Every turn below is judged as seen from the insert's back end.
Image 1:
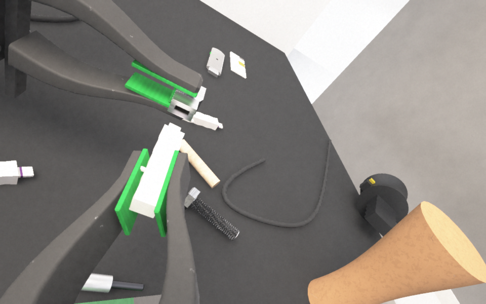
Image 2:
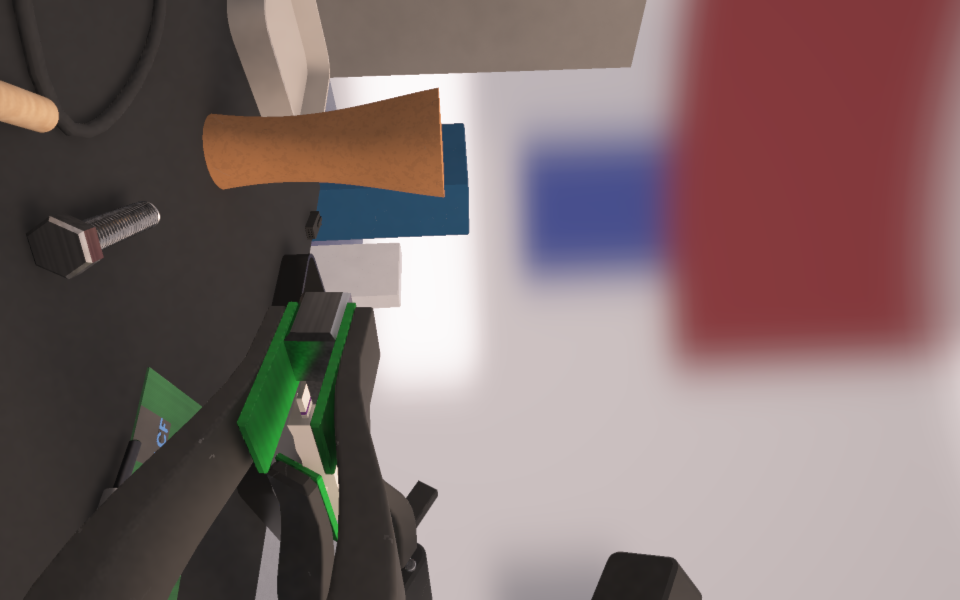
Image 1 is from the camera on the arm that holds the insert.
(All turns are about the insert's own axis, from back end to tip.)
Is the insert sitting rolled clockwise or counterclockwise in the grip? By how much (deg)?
Clockwise, 29°
